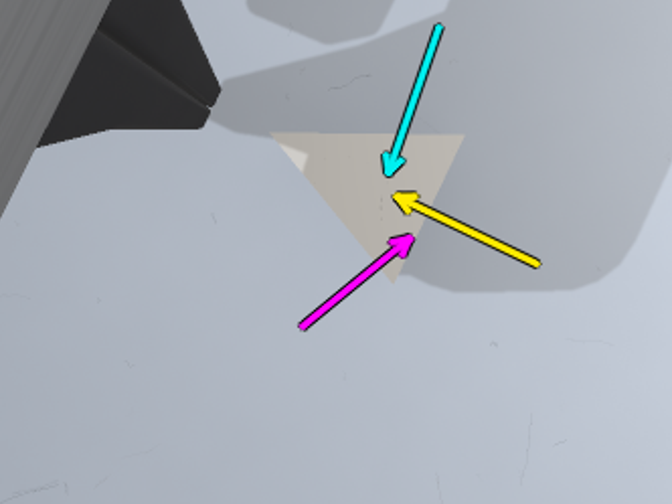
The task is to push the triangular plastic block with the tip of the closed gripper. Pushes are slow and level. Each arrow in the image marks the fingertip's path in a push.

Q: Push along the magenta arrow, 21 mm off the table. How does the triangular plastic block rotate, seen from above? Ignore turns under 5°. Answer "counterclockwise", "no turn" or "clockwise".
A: counterclockwise
